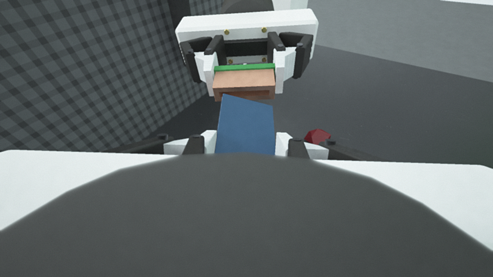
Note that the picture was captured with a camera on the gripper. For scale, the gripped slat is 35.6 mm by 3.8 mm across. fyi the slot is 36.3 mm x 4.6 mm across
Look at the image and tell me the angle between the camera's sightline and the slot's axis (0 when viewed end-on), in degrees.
37
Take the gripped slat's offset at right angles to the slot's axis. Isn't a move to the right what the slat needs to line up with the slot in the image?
No
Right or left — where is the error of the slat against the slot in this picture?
Right
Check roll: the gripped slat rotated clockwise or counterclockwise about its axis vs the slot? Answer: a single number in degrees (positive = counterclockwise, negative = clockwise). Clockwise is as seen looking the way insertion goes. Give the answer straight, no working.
-21
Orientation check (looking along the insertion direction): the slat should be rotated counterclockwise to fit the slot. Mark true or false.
True
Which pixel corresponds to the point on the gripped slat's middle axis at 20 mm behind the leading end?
(247, 123)
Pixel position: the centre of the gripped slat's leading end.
(247, 101)
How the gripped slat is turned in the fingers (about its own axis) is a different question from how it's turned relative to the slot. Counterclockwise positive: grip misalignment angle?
-16°
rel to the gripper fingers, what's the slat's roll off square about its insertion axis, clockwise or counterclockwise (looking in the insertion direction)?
clockwise
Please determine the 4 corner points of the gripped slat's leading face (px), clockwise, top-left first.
(223, 93), (272, 105), (270, 109), (222, 97)
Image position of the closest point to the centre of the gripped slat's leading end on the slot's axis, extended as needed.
(243, 101)
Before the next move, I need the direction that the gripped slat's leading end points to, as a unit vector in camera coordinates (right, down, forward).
[0.03, -0.80, 0.60]
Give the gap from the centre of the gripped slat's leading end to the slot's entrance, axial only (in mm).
9.2
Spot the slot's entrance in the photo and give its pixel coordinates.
(244, 93)
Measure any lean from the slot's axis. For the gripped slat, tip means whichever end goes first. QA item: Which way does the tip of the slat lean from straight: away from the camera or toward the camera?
The tip leans 4° toward the camera.
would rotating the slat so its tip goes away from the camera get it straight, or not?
yes
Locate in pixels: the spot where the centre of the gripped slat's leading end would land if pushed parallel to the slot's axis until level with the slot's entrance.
(247, 93)
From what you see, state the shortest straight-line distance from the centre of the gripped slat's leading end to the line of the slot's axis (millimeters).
2.8
